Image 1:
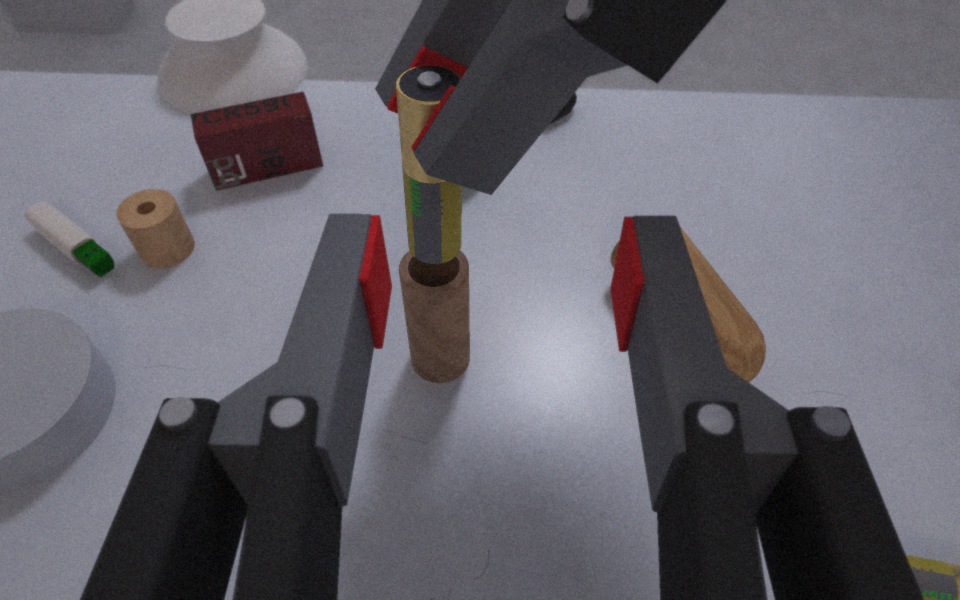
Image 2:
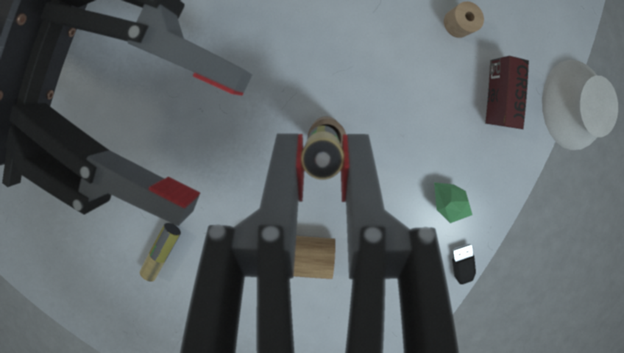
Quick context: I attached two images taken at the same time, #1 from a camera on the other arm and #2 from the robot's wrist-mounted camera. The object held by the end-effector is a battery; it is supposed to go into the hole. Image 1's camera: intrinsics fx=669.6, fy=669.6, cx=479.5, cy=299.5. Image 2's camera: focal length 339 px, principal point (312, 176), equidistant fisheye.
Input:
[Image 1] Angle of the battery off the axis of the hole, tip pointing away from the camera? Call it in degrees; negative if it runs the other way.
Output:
0
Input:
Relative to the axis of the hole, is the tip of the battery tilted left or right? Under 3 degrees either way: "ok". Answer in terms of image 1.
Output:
ok
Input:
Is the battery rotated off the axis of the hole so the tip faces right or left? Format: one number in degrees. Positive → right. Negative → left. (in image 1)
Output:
-1
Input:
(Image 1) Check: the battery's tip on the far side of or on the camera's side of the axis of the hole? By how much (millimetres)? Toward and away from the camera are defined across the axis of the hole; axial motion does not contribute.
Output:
camera's side, 1.9 mm
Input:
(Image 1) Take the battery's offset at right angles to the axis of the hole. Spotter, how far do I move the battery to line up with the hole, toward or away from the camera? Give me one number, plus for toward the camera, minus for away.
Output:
-1.9 mm
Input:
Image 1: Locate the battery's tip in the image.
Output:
(434, 245)
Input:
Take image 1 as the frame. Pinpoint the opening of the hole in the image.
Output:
(433, 266)
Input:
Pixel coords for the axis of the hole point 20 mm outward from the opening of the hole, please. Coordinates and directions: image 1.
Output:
(430, 216)
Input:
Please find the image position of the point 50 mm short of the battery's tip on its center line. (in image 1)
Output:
(429, 82)
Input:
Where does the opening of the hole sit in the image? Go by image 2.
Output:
(327, 138)
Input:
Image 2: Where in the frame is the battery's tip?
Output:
(322, 140)
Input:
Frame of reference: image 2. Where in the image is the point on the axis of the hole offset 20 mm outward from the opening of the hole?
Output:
(327, 142)
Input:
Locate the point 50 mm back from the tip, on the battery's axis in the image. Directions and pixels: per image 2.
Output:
(322, 159)
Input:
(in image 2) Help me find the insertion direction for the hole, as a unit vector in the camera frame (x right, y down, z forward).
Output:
[0.03, -0.20, 0.98]
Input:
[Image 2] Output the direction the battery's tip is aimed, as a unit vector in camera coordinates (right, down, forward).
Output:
[0.03, -0.23, 0.97]
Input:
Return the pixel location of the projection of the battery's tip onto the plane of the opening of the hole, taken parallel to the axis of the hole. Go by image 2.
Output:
(322, 138)
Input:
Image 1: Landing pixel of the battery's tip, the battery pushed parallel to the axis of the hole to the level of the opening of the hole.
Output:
(436, 271)
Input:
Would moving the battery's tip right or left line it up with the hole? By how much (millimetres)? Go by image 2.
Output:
right, 2.1 mm
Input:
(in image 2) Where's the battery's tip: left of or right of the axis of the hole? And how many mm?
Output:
left, 2.1 mm
